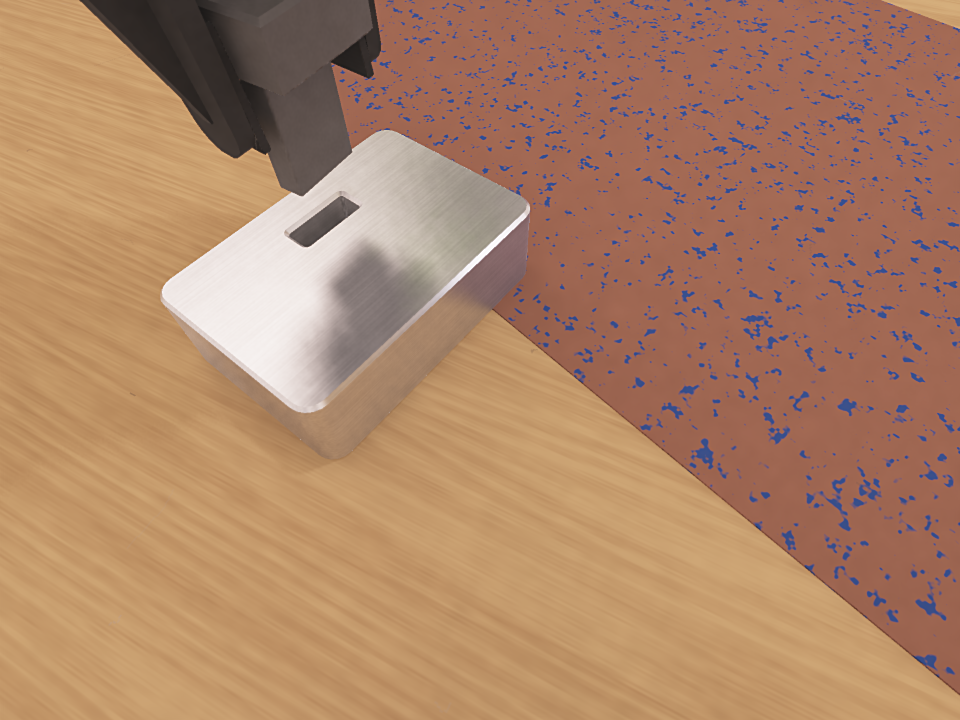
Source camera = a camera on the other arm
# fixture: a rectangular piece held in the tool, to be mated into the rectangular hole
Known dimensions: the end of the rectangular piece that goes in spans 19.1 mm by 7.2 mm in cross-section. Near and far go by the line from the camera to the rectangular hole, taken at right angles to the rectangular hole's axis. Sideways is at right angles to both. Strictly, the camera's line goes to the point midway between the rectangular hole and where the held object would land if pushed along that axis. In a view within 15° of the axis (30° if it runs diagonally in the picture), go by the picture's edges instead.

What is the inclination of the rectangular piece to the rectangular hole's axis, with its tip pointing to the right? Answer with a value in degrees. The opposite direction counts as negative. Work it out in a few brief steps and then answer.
Tip at [317, 171]
30 mm back along its center line: [280, 48]
If it were straight, that would be at [280, 48]
The difference has a component of 0.0 px to the right
At about 5.1 px/mm, that's 0.0 / 5.1 = 0.0 mm
Its rear end leans asin(0.0 / 30) = 0° that way
Answer: 0

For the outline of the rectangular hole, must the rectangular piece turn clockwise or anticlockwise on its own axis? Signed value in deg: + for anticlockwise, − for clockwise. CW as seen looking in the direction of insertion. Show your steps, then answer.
Across its tip, its midline runs from [293, 192] to [341, 150]
Matched to the rectangular hole, that would run from [290, 190] to [344, 152]
So it's rolled about 7° anticlockwise
Answer: -7

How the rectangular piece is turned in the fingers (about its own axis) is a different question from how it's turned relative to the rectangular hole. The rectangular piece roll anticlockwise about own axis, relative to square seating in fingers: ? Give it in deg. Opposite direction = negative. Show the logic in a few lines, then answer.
Across its tip, its midline runs from [293, 192] to [341, 150]
Square in the fingers, that would run from [290, 190] to [344, 152]
So it's rolled about 7° anticlockwise
Answer: 7

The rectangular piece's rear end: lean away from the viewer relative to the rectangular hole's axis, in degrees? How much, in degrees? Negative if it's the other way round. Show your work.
Tip at [317, 171]
30 mm back along its center line: [280, 48]
If it were straight, that would be at [280, 48]
The difference has a component of 0.0 px away from the viewer
At about 2.67 px/mm, that's 0.0 / 2.67 = 0.0 mm
Its rear end leans asin(0.0 / 30) = 0° that way
Answer: 0

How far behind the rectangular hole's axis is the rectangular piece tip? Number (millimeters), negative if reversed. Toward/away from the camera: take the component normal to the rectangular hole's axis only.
-2.9

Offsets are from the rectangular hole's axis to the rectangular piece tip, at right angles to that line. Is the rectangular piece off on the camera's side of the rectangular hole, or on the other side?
the camera's side

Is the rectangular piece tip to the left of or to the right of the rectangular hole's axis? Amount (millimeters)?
Right, 2.1 mm

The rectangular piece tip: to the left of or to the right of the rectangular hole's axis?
Right

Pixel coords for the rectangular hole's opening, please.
[323, 218]

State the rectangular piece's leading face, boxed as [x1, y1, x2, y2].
[284, 147, 350, 196]

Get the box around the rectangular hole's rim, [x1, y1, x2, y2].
[286, 192, 360, 245]

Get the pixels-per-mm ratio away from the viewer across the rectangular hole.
2.6

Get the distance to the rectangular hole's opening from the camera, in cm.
16.7 cm

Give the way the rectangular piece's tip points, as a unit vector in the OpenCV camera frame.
[0.02, 0.55, 0.84]

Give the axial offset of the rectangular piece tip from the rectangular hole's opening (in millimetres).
17.0 mm

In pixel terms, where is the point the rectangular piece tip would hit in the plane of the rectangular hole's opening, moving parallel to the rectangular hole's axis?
[334, 223]

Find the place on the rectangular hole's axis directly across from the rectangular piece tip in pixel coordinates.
[307, 165]
